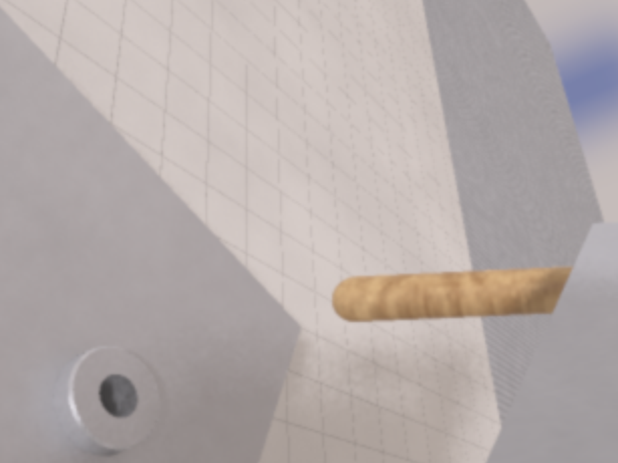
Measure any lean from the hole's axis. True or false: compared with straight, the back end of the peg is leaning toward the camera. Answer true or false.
false
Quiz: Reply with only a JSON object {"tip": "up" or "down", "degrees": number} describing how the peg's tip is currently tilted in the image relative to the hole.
{"tip": "up", "degrees": 19}
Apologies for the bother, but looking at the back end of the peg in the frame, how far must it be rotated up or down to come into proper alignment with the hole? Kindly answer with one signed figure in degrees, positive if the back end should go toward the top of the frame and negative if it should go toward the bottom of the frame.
+19°
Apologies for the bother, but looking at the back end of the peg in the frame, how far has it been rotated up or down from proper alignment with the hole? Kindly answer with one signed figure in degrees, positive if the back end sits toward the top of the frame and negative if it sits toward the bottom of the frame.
-19°
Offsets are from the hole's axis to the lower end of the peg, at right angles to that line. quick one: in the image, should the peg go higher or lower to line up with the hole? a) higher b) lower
b
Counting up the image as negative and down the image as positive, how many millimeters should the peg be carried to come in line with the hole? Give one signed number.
+1.2 mm
